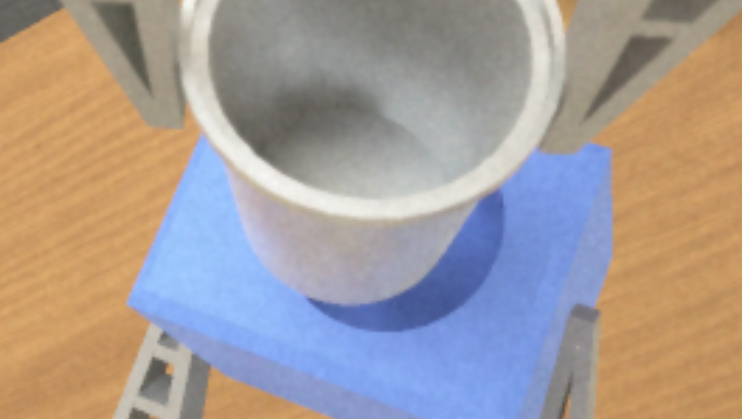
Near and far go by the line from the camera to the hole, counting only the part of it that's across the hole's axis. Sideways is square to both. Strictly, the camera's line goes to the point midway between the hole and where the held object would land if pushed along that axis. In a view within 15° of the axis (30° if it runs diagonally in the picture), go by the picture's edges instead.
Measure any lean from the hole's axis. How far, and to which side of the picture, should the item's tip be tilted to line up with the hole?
14.1° to the right
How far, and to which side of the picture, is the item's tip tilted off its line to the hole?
14.1° to the left
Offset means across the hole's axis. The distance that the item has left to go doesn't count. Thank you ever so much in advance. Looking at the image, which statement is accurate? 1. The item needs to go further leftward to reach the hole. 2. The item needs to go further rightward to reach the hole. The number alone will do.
2
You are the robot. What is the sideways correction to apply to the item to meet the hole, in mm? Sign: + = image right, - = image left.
+3.3 mm
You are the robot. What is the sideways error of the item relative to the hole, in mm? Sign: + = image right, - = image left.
-3.3 mm
